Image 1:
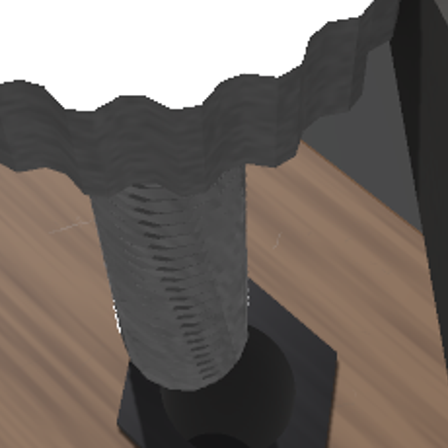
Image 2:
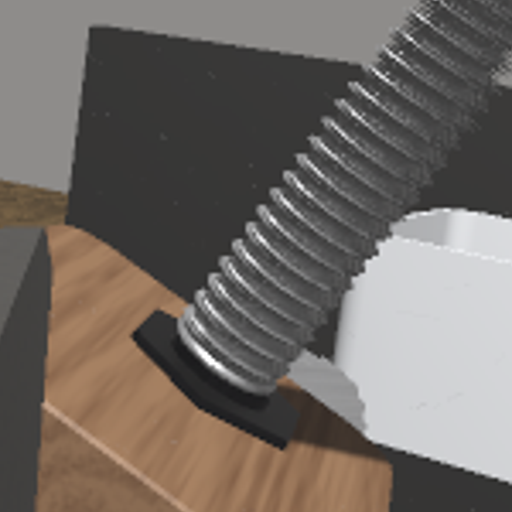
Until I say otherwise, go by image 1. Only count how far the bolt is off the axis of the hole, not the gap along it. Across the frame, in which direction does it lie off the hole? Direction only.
left

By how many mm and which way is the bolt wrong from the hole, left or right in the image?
6 mm left

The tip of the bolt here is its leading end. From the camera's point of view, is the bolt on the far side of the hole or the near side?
The far side

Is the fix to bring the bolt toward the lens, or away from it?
Toward the lens, 5 mm.

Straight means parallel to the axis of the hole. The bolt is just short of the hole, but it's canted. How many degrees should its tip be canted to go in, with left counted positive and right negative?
+2°

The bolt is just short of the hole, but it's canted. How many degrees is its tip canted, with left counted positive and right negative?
-2°

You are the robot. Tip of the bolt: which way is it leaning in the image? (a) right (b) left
a
